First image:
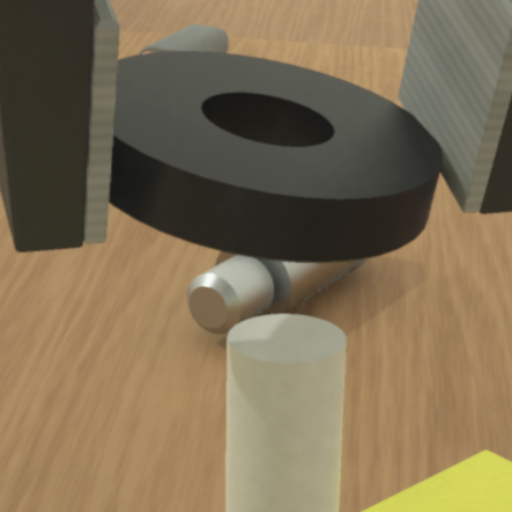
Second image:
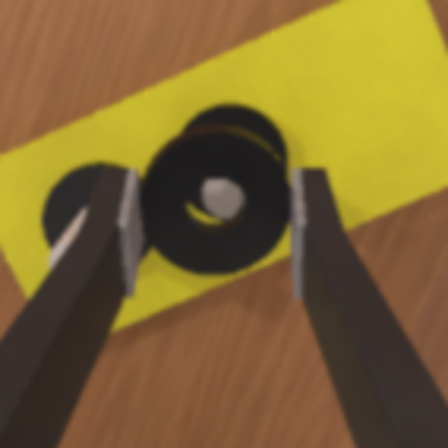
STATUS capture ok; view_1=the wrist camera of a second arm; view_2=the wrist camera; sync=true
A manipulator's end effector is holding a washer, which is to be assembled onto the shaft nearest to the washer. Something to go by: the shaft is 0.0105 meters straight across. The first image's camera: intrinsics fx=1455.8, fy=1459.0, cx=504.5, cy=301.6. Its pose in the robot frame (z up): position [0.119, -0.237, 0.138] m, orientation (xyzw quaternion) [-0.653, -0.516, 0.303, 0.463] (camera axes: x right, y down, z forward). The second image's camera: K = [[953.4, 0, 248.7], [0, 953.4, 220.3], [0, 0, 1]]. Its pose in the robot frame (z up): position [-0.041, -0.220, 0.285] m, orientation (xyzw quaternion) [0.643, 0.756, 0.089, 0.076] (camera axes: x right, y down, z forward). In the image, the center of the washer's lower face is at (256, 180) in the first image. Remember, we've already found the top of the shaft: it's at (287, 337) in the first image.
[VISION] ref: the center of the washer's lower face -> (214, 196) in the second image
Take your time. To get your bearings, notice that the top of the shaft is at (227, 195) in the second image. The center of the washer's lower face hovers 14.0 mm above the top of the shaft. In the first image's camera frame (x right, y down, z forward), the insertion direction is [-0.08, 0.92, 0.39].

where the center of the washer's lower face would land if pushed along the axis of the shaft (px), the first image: (254, 328)
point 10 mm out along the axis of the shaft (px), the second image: (225, 204)
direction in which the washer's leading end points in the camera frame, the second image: [-0.12, -0.36, 0.93]
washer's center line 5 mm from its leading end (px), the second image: (216, 205)
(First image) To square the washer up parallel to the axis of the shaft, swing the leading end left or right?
right
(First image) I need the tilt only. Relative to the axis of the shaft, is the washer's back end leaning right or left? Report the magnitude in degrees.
right, 8.9°
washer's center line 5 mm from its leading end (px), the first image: (267, 127)
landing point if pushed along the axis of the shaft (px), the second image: (216, 183)
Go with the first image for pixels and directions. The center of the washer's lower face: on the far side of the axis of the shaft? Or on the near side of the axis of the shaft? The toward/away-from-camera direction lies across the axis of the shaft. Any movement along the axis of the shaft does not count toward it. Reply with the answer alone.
far side
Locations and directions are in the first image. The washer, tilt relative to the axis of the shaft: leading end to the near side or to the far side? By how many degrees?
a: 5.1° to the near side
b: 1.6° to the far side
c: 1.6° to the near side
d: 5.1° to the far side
d
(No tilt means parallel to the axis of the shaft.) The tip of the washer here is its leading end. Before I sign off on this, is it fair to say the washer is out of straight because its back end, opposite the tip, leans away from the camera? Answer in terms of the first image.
No
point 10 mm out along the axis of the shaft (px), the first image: (289, 232)
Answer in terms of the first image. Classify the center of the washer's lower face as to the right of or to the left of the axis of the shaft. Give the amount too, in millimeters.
left, 2.9 mm
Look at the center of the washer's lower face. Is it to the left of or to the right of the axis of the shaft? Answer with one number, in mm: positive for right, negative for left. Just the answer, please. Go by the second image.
-2.2
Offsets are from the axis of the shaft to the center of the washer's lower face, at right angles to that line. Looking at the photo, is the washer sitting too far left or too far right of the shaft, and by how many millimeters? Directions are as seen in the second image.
Too far left, 2.2 mm
